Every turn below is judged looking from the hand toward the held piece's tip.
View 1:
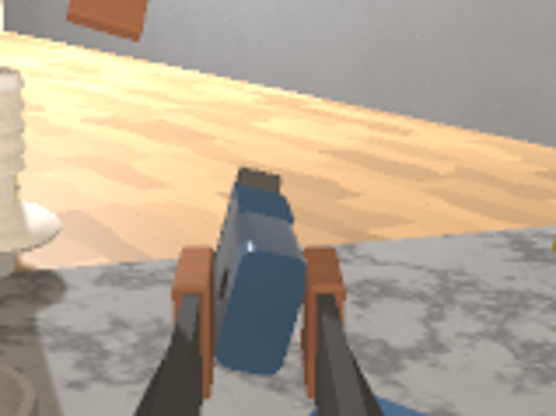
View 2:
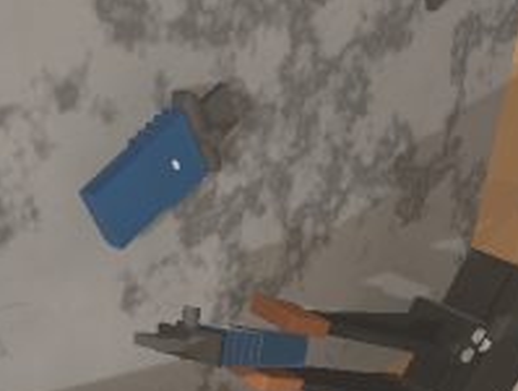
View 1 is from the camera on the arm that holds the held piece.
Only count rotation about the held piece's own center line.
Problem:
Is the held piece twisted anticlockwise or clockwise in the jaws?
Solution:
Clockwise
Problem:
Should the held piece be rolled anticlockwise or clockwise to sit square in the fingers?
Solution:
Anticlockwise
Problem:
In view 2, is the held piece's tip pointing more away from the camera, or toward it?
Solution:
Toward
